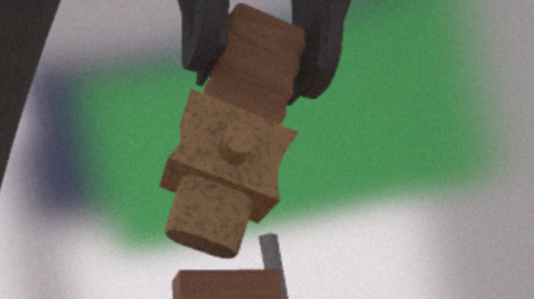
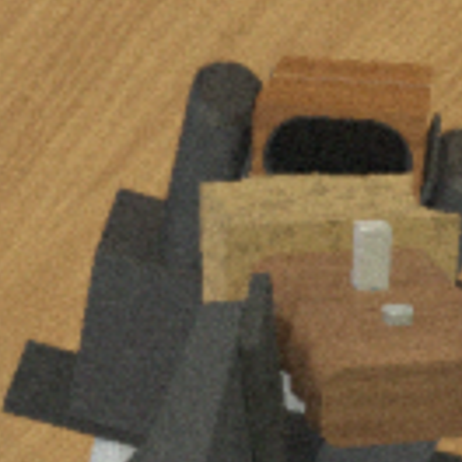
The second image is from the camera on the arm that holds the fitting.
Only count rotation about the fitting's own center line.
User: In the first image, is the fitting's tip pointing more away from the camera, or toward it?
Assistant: toward

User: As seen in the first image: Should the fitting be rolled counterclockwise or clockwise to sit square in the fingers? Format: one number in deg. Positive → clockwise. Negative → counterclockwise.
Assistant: 7

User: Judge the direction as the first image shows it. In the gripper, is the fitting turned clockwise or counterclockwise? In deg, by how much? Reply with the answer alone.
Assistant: counterclockwise, 7°

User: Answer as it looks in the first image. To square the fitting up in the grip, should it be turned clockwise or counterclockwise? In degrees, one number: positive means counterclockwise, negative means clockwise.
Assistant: -7
